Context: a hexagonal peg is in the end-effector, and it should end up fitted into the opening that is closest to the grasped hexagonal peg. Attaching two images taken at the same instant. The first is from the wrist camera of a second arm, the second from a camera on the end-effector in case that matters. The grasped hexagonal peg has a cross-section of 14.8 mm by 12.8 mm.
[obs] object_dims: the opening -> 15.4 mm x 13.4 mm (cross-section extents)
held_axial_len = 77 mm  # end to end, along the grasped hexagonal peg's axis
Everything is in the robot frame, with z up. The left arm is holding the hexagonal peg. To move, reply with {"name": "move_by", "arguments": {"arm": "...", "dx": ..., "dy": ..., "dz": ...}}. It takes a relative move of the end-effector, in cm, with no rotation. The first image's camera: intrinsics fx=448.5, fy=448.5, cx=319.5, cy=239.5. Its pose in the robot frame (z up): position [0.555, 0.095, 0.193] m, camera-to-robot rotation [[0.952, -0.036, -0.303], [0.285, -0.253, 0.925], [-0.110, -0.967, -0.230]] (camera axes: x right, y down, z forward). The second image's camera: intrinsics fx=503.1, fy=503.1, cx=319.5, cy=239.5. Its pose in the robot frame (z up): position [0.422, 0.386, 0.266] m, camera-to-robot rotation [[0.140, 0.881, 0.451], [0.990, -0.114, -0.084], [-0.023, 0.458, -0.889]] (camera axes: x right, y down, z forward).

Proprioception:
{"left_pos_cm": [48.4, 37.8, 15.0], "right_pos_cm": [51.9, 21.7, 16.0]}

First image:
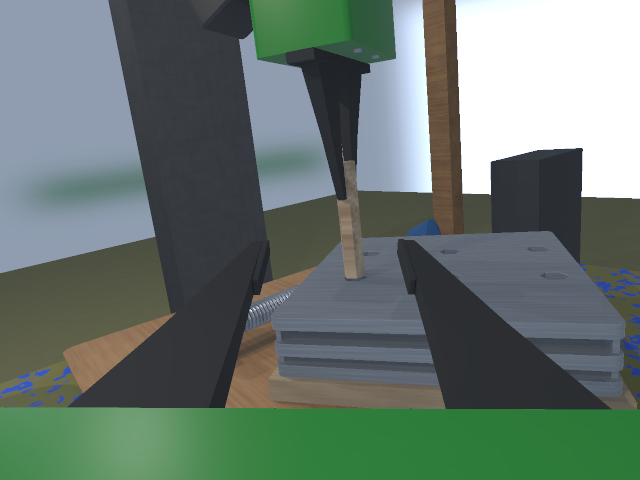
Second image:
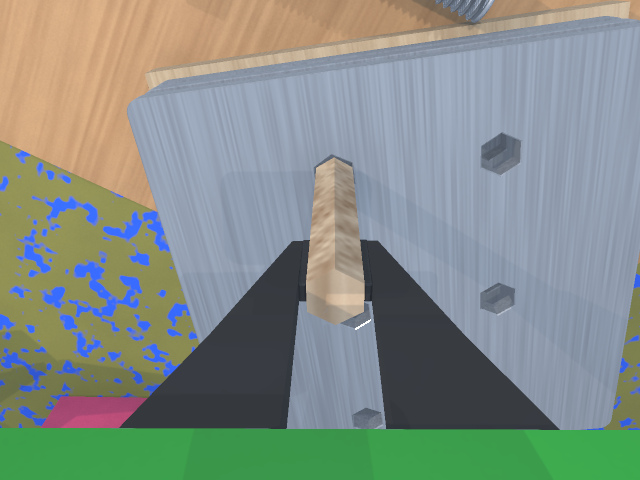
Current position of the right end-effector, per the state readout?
[51.9, 21.7, 16.0]
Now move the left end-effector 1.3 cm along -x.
{"name": "move_by", "arguments": {"arm": "left", "dx": -1.3, "dy": 0.0, "dz": 0.0}}
